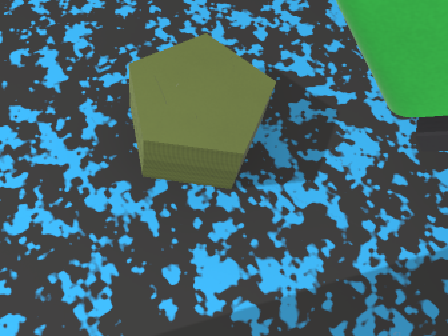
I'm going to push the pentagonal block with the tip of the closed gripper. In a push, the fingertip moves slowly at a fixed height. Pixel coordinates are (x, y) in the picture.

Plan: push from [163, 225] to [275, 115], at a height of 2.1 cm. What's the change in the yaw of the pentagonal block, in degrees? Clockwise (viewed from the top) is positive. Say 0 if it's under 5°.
-43
